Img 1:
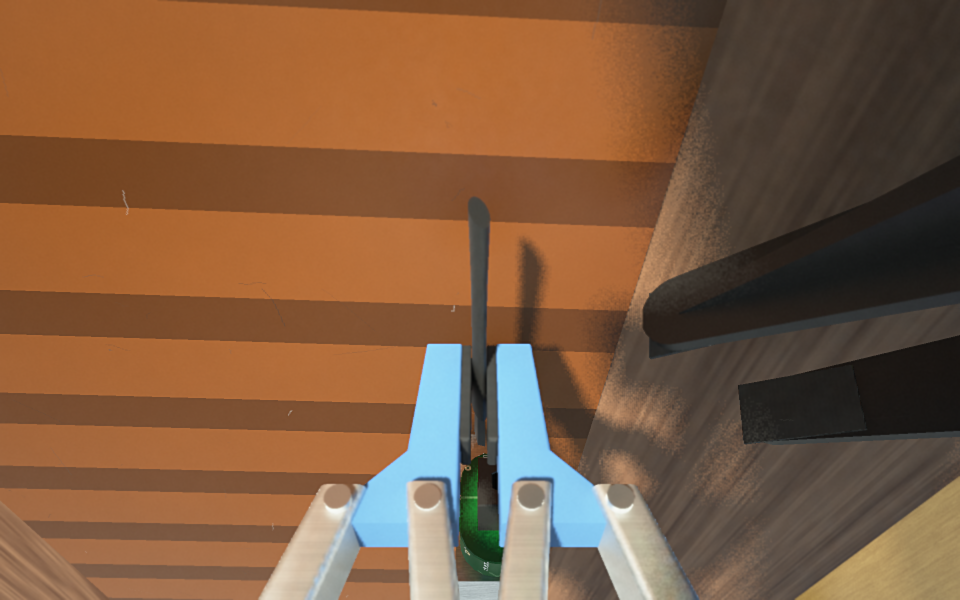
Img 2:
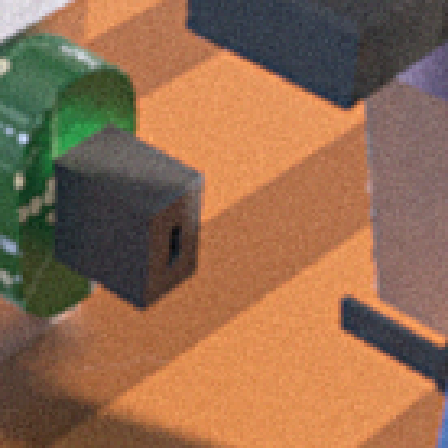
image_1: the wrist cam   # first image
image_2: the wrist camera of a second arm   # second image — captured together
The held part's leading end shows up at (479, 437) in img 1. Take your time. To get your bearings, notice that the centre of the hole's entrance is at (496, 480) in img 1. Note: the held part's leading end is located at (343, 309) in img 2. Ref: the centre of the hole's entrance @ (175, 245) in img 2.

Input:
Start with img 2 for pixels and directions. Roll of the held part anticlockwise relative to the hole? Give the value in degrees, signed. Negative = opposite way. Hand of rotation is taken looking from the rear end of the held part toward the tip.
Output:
12.0
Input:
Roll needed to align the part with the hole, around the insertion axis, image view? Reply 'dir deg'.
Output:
cw 12.0
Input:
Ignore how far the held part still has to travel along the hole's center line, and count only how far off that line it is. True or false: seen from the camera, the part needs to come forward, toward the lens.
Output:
True
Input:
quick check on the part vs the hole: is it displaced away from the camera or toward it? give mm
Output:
away from the camera, 3.2 mm
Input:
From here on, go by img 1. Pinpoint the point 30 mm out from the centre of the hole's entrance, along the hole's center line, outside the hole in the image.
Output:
(498, 417)
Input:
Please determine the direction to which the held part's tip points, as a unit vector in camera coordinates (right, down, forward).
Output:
[0.00, 0.72, 0.70]
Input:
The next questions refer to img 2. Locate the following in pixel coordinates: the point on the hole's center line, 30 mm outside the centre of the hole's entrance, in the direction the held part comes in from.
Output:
(383, 365)
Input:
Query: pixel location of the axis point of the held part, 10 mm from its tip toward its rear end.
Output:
(415, 350)
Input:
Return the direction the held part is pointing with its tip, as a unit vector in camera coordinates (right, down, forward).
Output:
[-0.75, -0.51, 0.41]
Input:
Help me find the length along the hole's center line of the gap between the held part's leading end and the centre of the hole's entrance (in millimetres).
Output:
21.1 mm
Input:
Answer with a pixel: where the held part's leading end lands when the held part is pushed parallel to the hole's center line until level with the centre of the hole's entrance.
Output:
(200, 227)
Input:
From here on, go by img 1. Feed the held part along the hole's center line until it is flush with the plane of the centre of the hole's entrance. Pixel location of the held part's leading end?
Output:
(479, 480)
